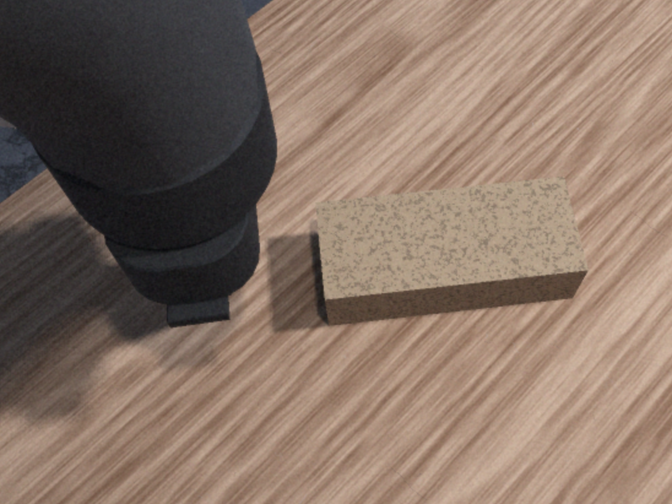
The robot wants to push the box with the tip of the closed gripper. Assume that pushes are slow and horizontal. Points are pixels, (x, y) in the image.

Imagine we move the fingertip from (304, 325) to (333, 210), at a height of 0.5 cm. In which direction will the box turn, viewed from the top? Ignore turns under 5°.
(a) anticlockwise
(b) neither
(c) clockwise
c
